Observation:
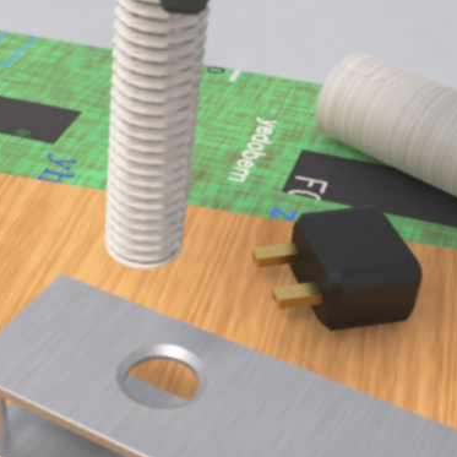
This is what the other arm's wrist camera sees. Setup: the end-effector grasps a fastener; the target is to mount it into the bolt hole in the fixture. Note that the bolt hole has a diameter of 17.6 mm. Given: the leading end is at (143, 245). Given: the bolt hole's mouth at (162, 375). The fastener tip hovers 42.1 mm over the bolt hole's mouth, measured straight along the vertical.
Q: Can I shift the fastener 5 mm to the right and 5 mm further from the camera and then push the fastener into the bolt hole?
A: Not yet. Swing the fastener's top 3° to the left and 4° further from the camera, pivoting on its leading end. Then make that move, and slide it straight in.

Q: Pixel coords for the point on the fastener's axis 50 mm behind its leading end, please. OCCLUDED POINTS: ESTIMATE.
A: (161, 17)

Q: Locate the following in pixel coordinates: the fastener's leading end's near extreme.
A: (142, 269)

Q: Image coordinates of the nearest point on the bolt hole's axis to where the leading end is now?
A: (167, 230)

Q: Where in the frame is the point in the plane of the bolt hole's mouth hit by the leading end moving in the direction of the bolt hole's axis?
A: (140, 391)
